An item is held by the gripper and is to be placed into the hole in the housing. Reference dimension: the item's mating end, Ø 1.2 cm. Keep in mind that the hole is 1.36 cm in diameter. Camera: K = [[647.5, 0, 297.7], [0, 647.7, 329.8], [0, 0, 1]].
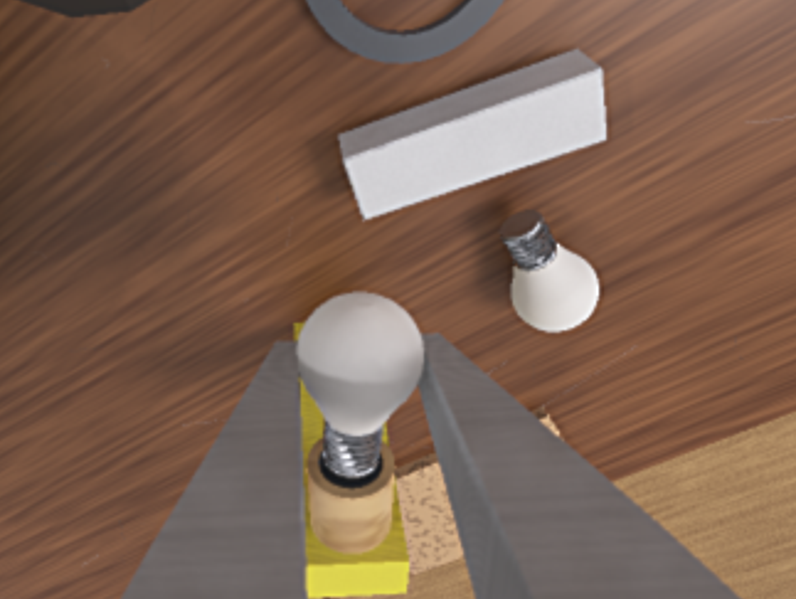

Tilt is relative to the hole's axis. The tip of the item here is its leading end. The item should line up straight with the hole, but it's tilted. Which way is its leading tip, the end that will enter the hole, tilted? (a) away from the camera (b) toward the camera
b
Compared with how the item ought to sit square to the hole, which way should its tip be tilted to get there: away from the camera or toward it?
Away from the camera
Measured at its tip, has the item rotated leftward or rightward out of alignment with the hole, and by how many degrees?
Leftward, 4°
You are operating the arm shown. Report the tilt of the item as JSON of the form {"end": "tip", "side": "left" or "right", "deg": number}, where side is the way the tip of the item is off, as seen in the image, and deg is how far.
{"end": "tip", "side": "left", "deg": 4}
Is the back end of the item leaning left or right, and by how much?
Right, 4°
